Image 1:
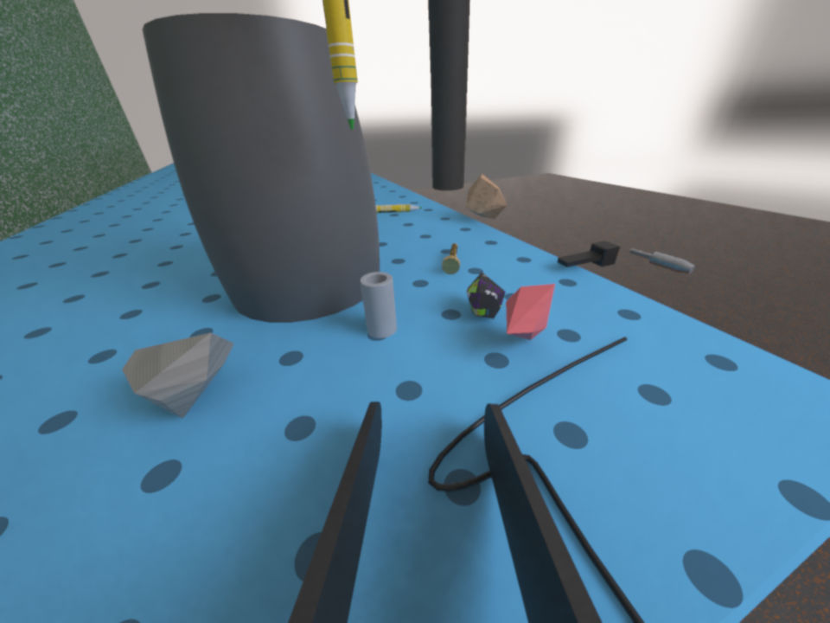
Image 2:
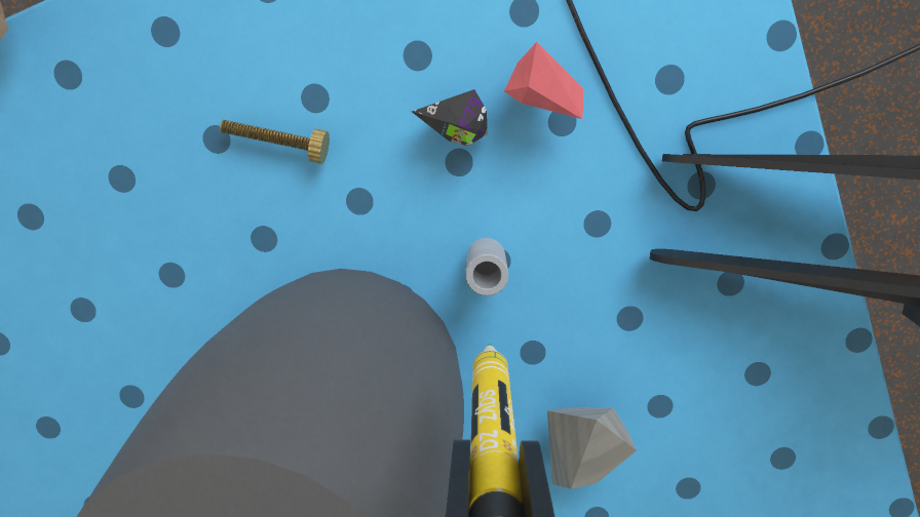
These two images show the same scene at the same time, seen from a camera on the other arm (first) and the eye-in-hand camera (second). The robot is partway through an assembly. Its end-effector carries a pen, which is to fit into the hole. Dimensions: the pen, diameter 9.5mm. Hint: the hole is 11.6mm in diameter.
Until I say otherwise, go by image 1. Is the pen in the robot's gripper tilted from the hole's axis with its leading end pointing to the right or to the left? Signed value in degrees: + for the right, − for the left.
0
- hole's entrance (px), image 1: (376, 278)
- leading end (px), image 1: (352, 129)
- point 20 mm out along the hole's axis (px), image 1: (371, 242)
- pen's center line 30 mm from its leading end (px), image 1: (340, 36)
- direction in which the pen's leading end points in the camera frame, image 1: [0.03, 0.85, 0.53]
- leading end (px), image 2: (489, 344)
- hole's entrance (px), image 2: (487, 275)
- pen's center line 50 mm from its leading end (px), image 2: (492, 429)
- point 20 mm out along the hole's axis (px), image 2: (487, 289)
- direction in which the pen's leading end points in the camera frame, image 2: [0.02, -0.24, 0.97]
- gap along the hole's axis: 70 mm
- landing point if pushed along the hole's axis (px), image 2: (486, 281)
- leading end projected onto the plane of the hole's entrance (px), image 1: (371, 278)
